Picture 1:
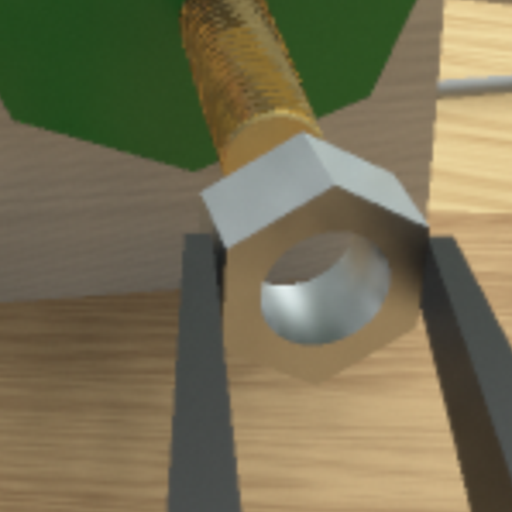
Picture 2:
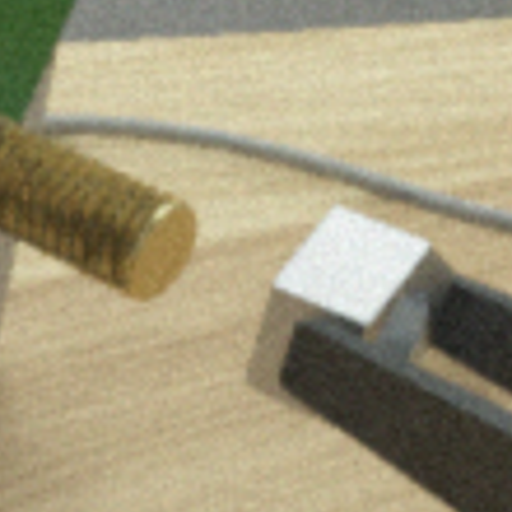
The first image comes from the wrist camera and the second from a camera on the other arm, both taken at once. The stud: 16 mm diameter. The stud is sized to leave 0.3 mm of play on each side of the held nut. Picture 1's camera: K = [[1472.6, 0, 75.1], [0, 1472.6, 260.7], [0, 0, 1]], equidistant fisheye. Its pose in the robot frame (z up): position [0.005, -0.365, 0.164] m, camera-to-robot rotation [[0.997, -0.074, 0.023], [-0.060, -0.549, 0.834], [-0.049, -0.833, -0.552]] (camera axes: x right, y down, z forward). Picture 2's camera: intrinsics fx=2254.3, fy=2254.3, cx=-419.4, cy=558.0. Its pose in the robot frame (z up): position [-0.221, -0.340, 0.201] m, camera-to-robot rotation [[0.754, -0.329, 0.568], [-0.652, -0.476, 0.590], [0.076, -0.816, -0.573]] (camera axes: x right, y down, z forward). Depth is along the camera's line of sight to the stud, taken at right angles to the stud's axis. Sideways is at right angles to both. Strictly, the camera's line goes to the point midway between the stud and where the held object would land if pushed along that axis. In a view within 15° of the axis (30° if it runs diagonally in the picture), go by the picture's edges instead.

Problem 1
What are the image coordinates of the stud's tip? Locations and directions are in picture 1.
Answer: (274, 161)

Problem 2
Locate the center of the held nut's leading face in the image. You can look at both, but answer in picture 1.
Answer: (294, 231)

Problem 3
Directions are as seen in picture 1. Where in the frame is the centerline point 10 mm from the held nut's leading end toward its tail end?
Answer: (317, 273)

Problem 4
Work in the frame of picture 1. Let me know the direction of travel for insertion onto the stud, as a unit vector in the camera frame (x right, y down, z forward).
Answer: [-0.06, -0.55, 0.83]

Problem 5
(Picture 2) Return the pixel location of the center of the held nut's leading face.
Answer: (303, 306)

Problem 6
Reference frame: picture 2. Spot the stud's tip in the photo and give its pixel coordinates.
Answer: (165, 254)

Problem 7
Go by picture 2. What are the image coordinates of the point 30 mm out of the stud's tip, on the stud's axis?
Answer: (344, 342)

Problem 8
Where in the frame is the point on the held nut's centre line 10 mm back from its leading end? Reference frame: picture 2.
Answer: (370, 334)

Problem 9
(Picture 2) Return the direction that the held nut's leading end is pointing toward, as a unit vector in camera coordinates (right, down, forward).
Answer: [-0.72, -0.44, 0.53]

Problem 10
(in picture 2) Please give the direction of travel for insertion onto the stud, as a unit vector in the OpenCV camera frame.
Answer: [-0.65, -0.48, 0.59]

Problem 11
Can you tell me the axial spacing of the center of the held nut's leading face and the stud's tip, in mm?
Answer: 23.6

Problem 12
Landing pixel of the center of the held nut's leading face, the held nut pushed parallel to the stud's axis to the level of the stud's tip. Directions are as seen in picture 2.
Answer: (163, 238)

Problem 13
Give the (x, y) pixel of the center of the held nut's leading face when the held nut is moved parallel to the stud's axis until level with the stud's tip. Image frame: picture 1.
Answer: (264, 143)

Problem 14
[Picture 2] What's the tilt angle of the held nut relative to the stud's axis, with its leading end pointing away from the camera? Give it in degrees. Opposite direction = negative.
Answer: -5

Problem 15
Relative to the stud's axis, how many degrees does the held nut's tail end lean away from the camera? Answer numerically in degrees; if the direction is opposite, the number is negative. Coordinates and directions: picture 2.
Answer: 5

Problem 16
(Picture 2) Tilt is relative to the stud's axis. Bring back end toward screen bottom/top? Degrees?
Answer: Toward screen bottom, 3°

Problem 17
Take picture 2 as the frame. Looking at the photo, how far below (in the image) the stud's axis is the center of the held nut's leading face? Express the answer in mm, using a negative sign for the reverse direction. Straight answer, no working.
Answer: -1.9

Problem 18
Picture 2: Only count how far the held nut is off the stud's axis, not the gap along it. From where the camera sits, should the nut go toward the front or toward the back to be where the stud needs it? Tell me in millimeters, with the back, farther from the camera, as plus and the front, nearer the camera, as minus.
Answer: +2.9 mm

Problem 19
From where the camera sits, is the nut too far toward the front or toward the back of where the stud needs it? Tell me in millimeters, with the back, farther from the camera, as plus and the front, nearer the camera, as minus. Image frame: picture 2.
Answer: -2.9 mm
